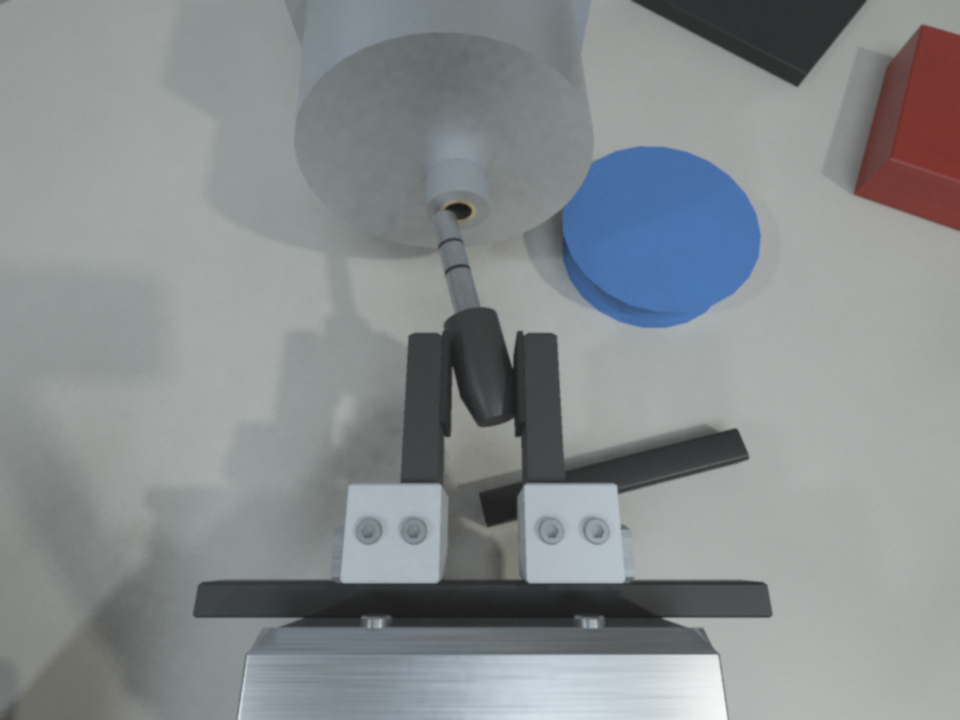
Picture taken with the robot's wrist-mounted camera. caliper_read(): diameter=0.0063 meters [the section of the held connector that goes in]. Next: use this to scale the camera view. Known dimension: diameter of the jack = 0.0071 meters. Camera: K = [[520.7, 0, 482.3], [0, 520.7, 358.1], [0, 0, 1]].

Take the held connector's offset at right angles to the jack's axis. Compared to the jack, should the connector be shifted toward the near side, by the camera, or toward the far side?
Toward the near side, 1 mm.
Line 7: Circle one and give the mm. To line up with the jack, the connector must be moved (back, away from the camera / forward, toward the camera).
Forward, toward the camera, 1 mm
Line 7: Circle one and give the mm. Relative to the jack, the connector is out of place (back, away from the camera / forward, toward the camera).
Back, away from the camera, 1 mm
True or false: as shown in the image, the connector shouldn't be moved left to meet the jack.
True
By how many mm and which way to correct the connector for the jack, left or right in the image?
4 mm right
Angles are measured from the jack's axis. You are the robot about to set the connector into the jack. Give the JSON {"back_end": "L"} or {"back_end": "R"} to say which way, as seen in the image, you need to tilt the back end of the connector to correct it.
{"back_end": "L"}
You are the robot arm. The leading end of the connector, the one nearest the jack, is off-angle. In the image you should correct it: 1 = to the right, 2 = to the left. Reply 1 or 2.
1
